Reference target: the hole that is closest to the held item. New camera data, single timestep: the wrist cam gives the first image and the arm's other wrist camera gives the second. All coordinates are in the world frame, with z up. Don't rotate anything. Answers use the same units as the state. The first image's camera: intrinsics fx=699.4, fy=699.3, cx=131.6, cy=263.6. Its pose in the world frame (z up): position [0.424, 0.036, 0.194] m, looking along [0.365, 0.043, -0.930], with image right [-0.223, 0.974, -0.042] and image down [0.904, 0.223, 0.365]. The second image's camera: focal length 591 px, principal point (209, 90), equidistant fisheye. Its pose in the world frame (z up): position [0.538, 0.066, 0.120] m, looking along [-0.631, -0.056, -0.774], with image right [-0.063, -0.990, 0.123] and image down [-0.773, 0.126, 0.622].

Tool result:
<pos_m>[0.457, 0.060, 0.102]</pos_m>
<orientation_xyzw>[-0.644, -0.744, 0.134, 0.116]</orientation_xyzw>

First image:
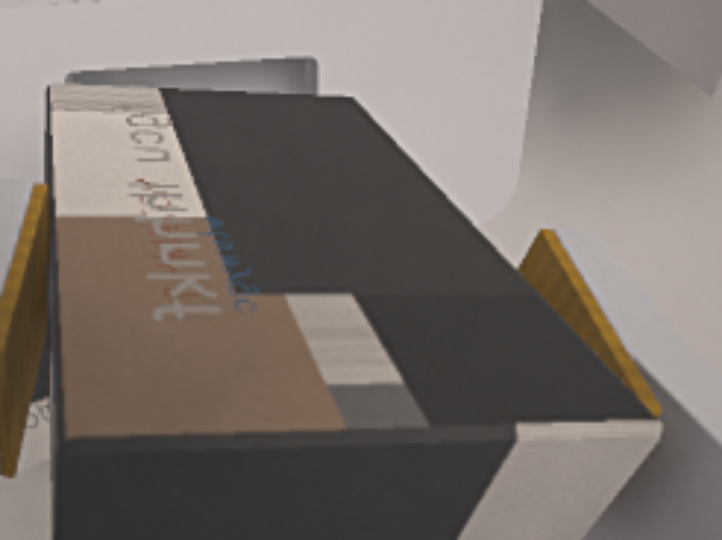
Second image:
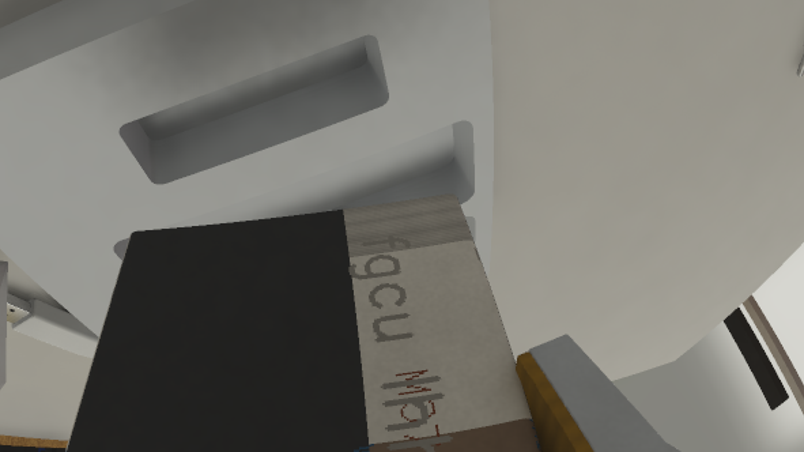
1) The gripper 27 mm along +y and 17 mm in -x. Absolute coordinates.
[0.440, 0.087, 0.102]
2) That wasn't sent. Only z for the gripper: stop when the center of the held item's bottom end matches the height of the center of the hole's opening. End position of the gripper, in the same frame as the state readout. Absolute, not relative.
[0.457, 0.060, 0.064]
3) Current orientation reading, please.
[-0.644, -0.744, 0.134, 0.116]
